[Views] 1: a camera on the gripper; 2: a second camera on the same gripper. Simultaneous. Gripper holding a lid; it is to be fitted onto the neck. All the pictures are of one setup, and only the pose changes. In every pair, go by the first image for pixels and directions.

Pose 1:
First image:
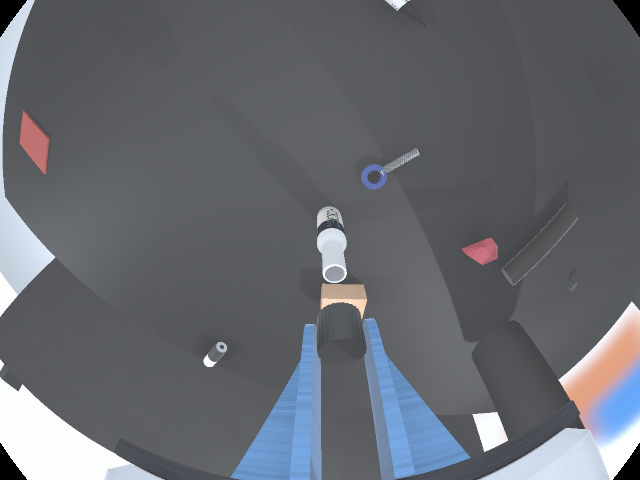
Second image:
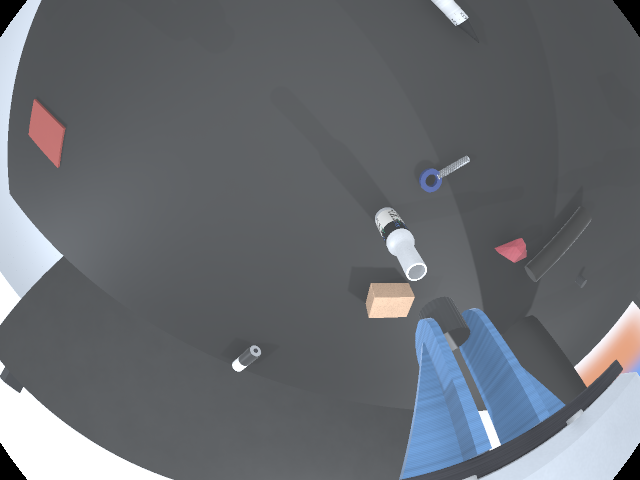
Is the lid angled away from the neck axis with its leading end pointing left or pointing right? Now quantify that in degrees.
0°
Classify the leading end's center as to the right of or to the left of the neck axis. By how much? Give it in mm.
0.1 mm right
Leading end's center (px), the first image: [339, 317]
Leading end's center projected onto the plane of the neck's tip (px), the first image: [334, 274]
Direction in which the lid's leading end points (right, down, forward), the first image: [-0.01, -0.50, 0.86]

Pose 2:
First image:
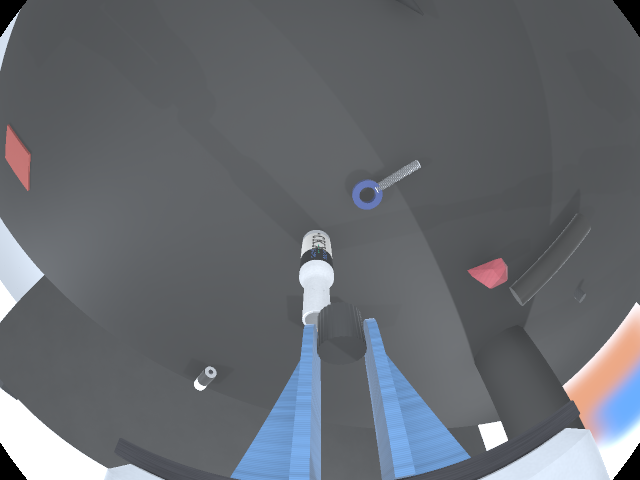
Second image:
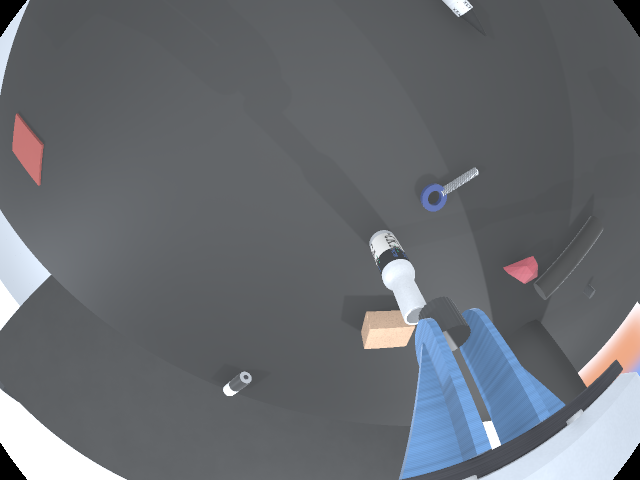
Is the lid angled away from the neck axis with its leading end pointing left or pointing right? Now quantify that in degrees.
1° right
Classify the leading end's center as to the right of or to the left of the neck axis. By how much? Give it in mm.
8.1 mm right
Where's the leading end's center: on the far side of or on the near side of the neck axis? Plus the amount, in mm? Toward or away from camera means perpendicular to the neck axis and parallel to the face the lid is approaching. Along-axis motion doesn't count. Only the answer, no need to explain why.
1.1 mm to the near side
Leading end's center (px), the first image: [339, 318]
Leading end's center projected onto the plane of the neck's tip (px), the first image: [339, 317]
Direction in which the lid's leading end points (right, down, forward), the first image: [0.00, -0.44, 0.90]

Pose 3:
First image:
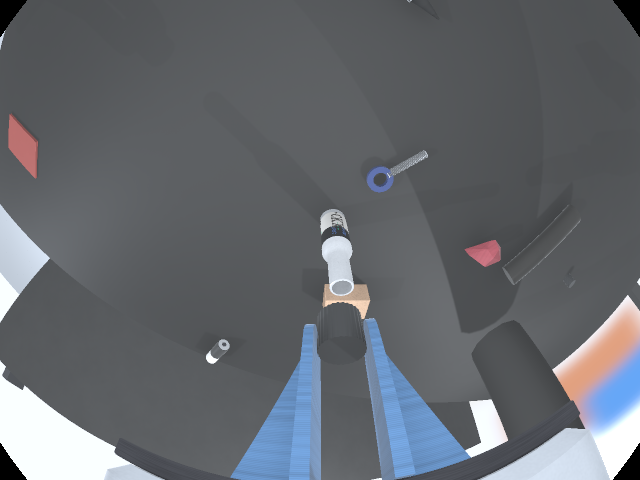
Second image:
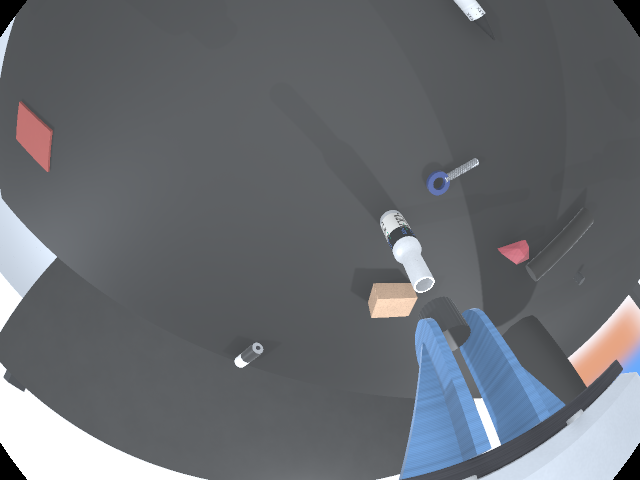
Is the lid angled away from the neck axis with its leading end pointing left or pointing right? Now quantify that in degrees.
0°
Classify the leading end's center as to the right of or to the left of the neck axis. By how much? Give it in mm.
2.4 mm left
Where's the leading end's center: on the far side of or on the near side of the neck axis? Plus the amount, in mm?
4.9 mm to the near side
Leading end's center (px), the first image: [339, 318]
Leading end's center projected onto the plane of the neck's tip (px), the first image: [335, 280]
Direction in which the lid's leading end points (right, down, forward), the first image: [0.00, -0.44, 0.90]

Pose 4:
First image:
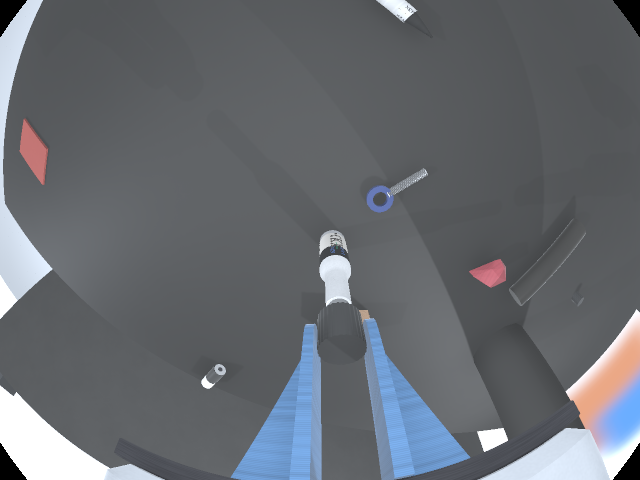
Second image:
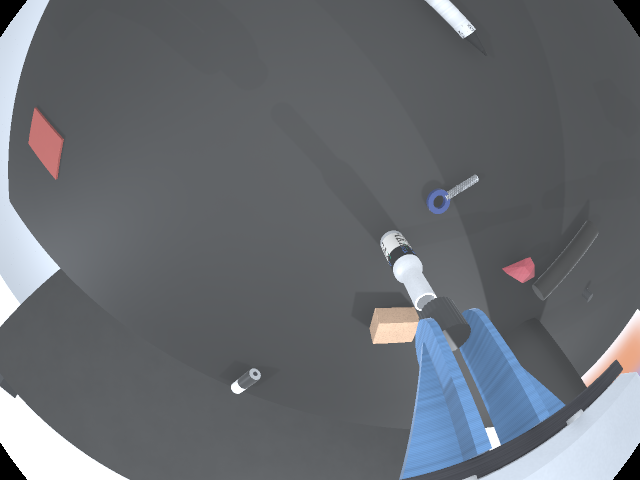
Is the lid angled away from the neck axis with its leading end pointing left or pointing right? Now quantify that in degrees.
0°
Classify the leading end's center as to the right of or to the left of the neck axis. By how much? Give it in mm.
0.2 mm left
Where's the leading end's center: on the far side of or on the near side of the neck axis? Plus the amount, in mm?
4.4 mm to the near side
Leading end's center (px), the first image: [339, 318]
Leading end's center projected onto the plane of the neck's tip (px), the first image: [337, 298]
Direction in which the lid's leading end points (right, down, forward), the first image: [0.01, -0.40, 0.91]

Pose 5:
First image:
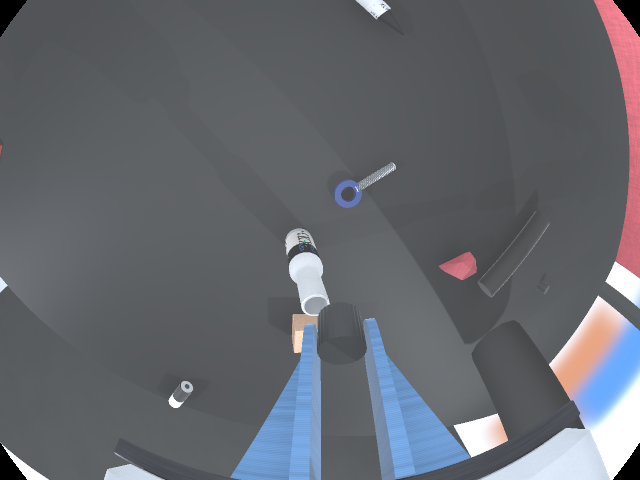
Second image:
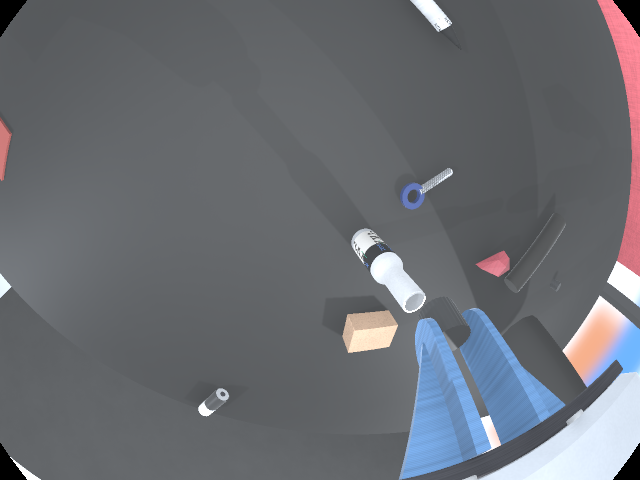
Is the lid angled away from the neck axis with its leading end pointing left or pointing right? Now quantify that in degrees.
11° right
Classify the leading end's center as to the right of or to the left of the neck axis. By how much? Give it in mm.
6.7 mm right
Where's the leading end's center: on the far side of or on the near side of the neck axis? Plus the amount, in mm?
3.4 mm to the far side
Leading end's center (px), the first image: [339, 318]
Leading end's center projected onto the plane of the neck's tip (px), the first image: [335, 306]
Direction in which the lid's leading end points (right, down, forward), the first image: [0.00, -0.44, 0.90]

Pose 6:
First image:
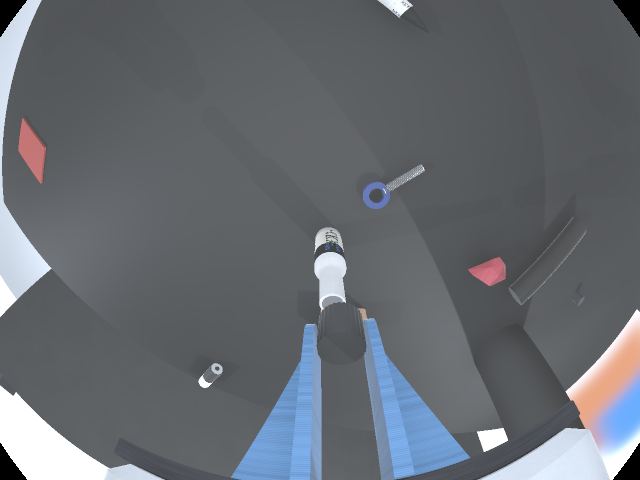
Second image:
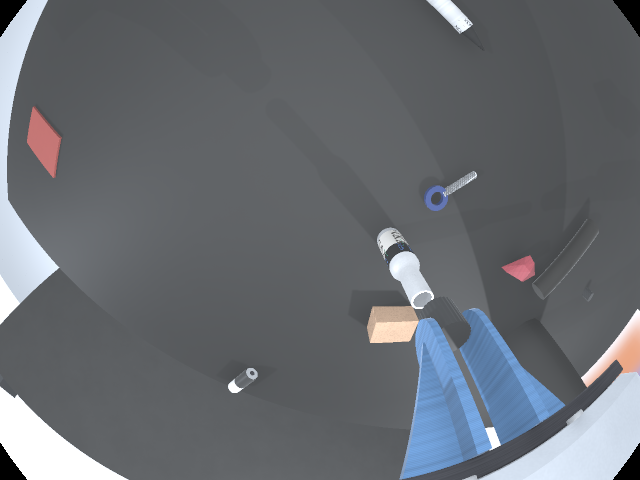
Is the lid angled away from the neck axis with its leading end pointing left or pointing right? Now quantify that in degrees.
2° right
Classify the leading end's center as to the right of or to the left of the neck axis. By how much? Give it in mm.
2.5 mm right
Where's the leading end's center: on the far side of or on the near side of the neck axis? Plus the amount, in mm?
1.4 mm to the near side
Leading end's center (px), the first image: [340, 319]
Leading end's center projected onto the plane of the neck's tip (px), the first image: [338, 300]
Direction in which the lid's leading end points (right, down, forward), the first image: [0.05, -0.34, 0.94]
